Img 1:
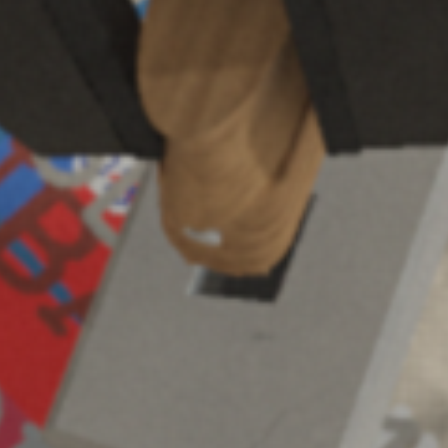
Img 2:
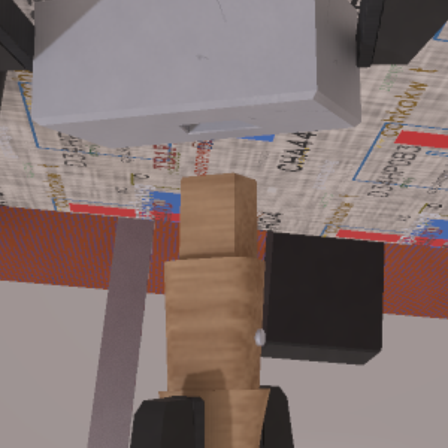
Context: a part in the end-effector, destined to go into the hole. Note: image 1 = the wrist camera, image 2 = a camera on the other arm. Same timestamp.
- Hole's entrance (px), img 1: (255, 235)
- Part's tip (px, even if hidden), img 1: (249, 209)
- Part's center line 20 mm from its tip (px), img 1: (241, 134)
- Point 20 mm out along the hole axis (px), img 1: (228, 155)
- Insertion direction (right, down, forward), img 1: [-0.03, 0.22, 0.97]
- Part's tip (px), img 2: (215, 178)
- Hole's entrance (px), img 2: (216, 126)
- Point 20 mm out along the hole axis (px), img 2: (217, 282)
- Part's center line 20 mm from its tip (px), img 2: (213, 337)
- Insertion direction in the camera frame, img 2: [-0.03, -0.98, 0.19]
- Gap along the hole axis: 6.8 mm
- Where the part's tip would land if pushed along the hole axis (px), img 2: (214, 126)
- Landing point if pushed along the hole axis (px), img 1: (257, 234)

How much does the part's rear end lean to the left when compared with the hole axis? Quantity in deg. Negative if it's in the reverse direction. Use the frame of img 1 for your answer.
-3

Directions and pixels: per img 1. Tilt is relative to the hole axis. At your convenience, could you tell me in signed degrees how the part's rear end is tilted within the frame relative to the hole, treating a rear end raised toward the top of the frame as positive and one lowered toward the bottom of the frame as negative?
-2°

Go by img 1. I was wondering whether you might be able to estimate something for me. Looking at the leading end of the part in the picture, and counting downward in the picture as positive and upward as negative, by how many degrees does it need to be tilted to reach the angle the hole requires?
+2°

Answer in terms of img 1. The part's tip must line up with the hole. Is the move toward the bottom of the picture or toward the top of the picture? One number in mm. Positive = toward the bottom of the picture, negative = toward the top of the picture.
0.1
